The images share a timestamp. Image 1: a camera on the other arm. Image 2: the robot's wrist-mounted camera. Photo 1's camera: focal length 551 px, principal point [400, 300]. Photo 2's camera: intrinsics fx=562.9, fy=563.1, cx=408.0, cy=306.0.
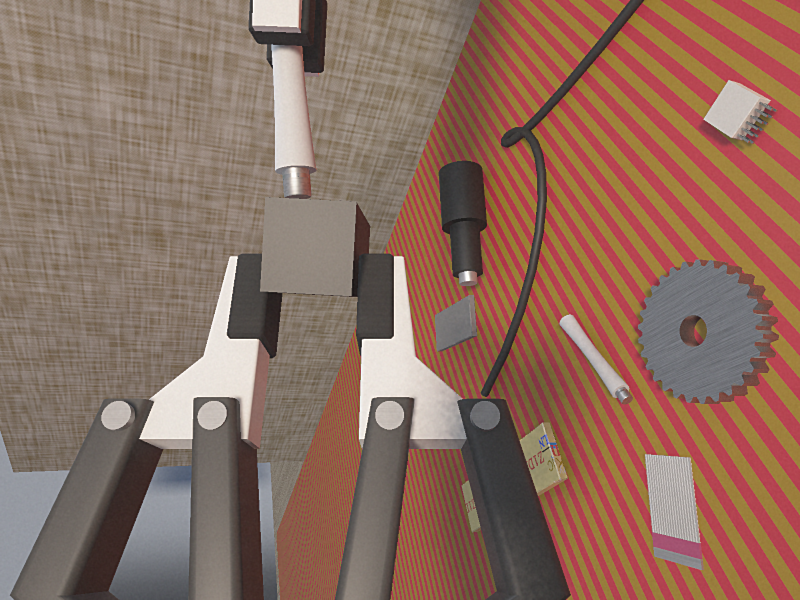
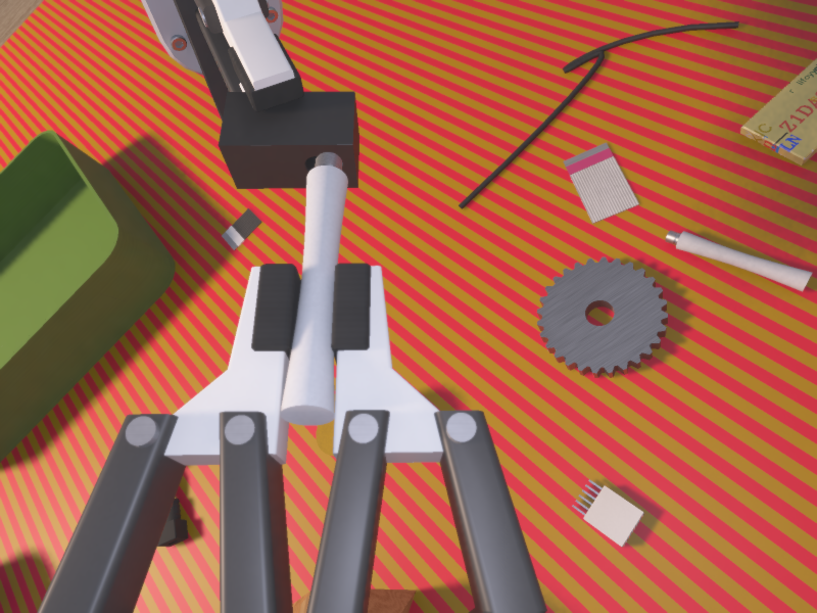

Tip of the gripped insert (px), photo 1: [297, 197]
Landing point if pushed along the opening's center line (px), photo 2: [330, 145]
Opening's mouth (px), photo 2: [319, 165]
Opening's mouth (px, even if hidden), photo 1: [326, 218]
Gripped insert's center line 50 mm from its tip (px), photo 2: [311, 368]
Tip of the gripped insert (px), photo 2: [329, 161]

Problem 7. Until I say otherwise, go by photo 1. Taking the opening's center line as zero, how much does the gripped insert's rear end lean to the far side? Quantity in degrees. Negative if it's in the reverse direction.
2

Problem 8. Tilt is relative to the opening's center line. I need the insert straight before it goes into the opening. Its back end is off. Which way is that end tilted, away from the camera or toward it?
Away from the camera.

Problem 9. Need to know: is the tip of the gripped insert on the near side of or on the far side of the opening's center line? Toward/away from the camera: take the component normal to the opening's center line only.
Far side

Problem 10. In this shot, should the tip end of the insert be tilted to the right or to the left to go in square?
It should be tilted to the left.

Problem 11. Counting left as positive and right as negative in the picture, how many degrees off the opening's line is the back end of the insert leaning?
7°
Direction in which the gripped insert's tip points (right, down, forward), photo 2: [-0.02, -0.84, 0.54]
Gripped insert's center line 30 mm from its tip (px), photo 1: [287, 58]
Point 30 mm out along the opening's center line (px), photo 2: [311, 279]
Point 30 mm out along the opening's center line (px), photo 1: [334, 74]
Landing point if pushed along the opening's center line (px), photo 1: [296, 219]

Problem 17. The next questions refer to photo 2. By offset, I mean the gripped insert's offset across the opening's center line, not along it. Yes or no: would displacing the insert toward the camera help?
No

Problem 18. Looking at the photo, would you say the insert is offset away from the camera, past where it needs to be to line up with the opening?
No
